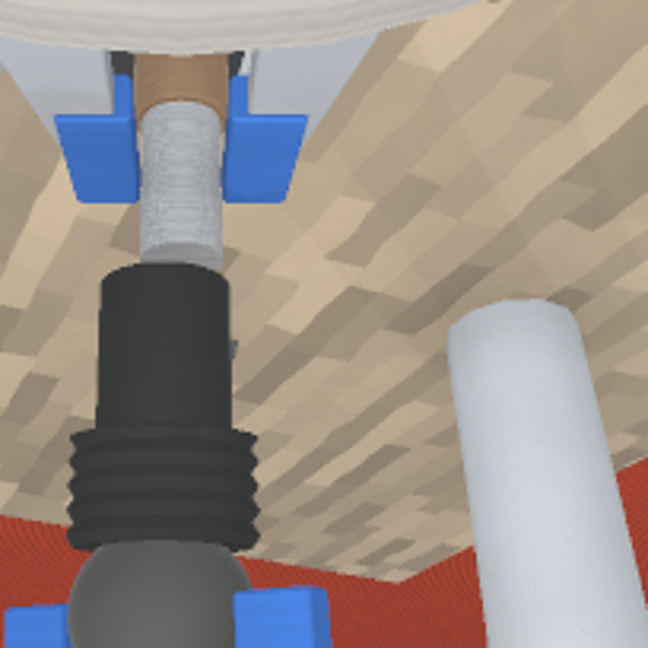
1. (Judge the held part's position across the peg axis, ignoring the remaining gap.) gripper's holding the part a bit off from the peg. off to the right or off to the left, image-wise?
to the left
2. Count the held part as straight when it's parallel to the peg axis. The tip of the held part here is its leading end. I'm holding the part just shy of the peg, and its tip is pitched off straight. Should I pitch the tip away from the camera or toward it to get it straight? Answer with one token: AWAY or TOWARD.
AWAY
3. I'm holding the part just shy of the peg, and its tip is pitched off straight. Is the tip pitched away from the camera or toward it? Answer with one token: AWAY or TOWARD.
TOWARD
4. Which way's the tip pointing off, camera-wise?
Toward the camera.
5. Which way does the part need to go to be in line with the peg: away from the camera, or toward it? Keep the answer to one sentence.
It needs to go away from the camera.
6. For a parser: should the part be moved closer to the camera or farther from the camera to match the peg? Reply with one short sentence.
It should be moved farther from the camera.
